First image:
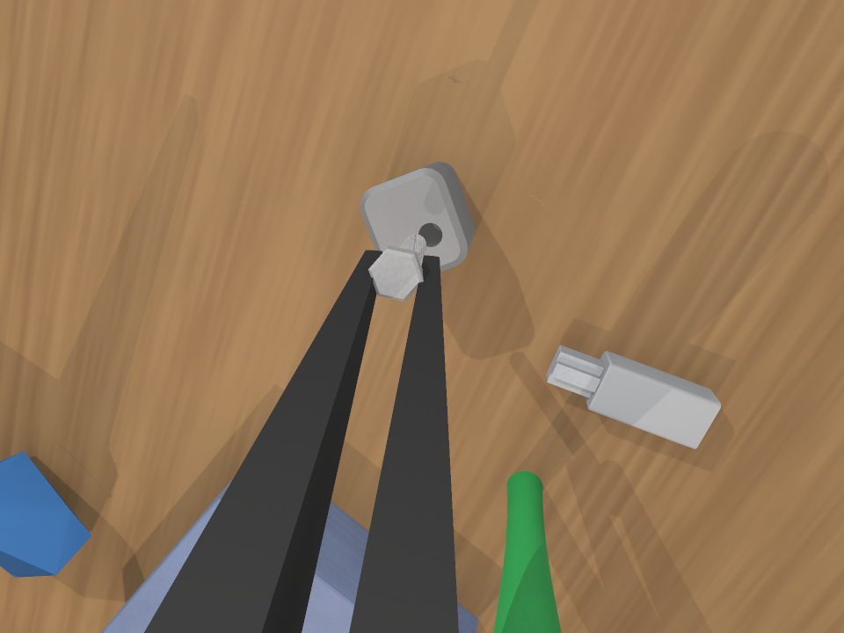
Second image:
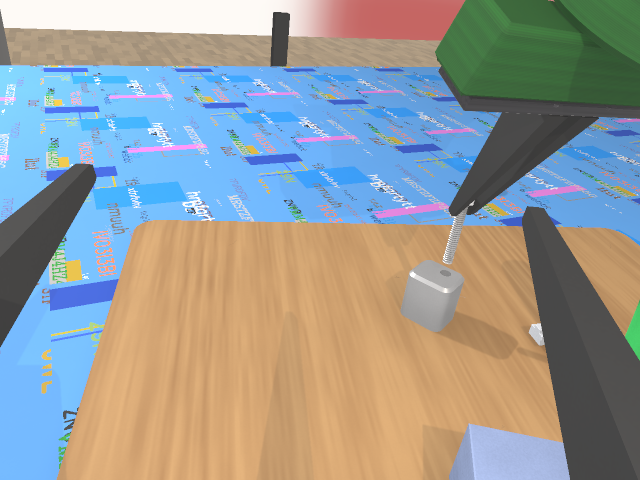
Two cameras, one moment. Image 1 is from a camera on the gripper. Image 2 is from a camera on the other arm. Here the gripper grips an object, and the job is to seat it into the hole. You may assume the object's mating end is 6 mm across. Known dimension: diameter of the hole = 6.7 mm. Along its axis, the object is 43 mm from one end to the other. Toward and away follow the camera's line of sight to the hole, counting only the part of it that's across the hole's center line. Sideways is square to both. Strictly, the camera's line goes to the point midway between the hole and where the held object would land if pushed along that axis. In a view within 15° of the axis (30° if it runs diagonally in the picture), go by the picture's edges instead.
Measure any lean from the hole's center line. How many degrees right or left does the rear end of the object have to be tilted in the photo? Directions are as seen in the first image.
4.5° left.
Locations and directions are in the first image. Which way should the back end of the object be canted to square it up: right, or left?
It should be canted left.
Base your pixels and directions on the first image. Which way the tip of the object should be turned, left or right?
It should be turned to the right.
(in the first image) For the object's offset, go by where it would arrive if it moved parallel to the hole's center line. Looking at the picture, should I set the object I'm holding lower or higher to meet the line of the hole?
higher
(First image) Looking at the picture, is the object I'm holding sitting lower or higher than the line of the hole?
lower
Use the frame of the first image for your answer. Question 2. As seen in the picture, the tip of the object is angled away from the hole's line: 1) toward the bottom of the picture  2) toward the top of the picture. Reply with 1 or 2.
1
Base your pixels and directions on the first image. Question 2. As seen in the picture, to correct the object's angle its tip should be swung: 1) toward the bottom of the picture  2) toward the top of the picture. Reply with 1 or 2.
2
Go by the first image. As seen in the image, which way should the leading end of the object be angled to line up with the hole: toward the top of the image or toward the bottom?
top
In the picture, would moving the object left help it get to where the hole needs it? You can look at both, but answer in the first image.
No
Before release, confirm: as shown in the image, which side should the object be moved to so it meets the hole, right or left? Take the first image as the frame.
Right
